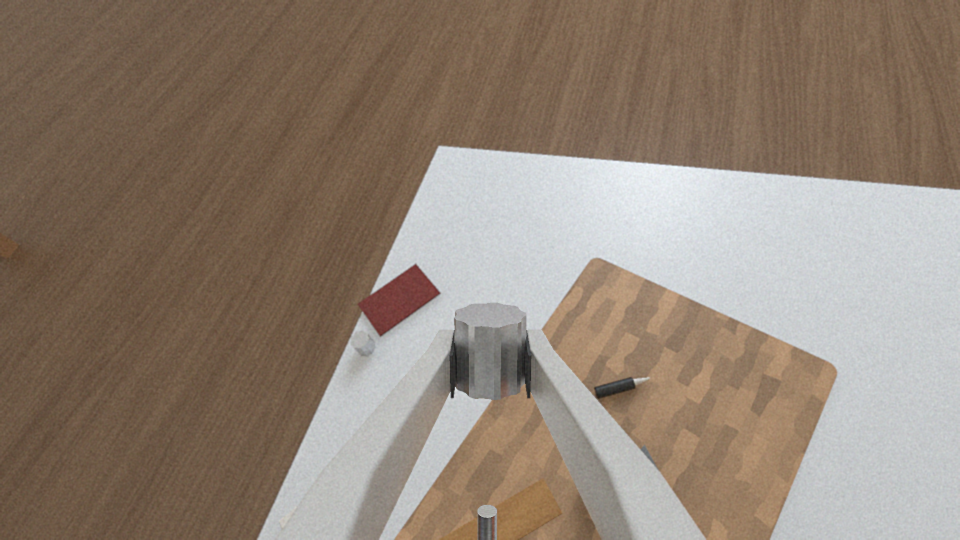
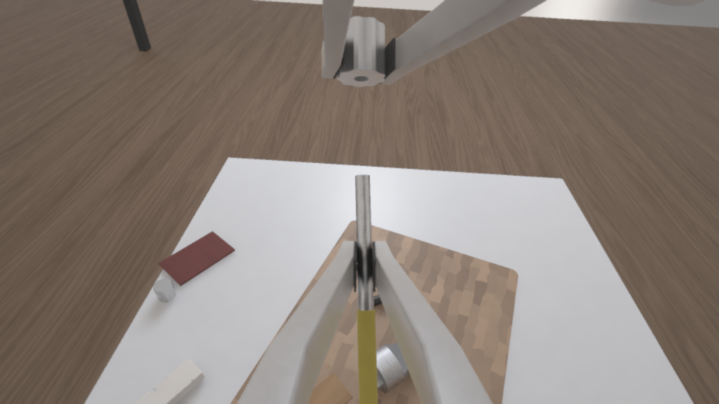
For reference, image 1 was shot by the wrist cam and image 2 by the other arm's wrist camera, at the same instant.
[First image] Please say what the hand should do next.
Swing the gripped dial's rear end 4° further from the camera, pivoting on its leading end. Move the gripped dial 0.9 mm to the left and 0.9 mm nearer to the camera. Then slide it straight on.
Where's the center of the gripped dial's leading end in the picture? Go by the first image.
(489, 383)
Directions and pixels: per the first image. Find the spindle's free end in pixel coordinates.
(487, 511)
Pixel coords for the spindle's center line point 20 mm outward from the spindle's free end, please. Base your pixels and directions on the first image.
(487, 457)
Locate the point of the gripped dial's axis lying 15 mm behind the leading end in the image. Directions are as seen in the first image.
(489, 340)
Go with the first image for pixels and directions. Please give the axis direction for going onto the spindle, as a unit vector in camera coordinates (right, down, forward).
[0.00, 0.98, 0.19]
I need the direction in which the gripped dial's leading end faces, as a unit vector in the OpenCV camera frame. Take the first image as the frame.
[0.00, 0.97, 0.26]
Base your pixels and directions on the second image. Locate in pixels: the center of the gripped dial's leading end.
(361, 78)
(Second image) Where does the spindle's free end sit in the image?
(362, 175)
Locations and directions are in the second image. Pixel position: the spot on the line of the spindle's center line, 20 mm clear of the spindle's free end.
(361, 132)
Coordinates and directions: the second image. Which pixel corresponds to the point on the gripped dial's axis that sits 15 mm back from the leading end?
(361, 47)
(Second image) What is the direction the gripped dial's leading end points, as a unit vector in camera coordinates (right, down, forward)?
[0.00, 1.00, -0.04]
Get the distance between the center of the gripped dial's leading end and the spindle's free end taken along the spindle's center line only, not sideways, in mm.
46.1
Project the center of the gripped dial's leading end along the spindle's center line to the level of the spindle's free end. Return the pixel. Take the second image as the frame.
(363, 176)
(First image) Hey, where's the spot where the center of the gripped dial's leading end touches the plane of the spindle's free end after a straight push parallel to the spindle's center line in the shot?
(489, 509)
